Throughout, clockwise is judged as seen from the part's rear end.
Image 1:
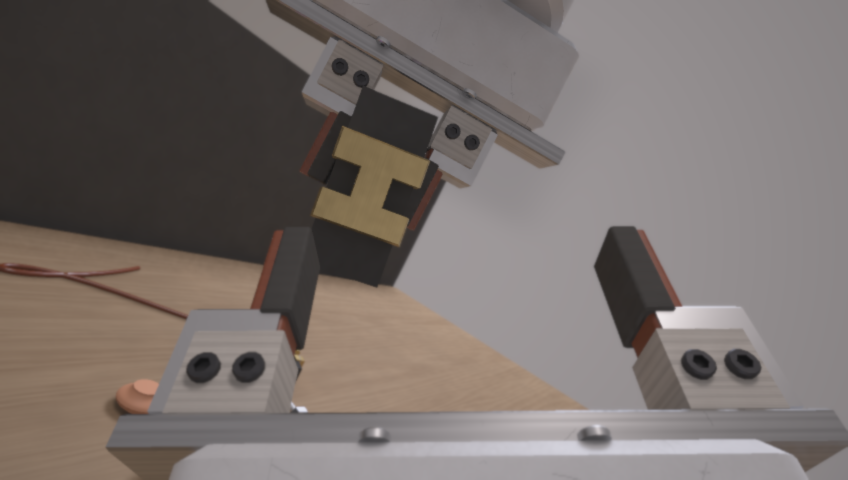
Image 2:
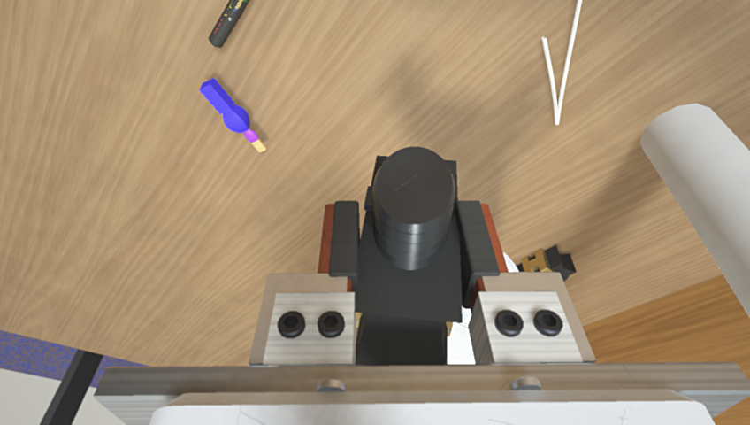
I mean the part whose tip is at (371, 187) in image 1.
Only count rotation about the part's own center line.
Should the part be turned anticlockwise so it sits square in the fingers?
Yes
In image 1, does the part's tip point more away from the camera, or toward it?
Toward
